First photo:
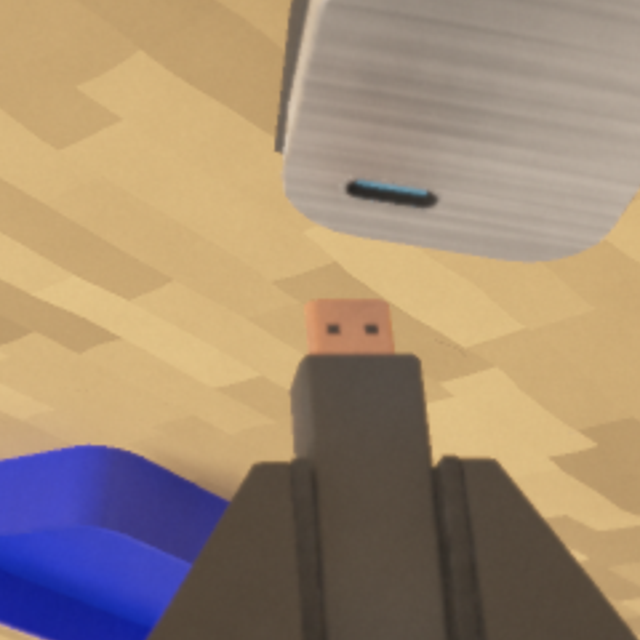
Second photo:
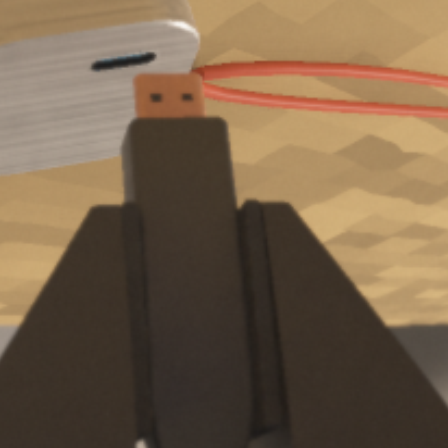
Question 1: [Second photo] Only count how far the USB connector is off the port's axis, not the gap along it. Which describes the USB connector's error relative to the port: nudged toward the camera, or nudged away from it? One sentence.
It's nudged toward the camera.

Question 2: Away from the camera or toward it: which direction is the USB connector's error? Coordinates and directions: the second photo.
Toward the camera.

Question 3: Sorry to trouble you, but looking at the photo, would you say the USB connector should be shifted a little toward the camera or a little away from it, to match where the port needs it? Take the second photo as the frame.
away

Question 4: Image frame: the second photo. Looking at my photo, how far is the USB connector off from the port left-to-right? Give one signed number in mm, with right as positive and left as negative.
+4.6 mm

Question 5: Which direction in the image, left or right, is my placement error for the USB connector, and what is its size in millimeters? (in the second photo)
Right, 4.6 mm

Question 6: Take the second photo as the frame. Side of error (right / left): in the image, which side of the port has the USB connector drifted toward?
Right

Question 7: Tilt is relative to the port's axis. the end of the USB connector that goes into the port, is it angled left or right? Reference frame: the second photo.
right
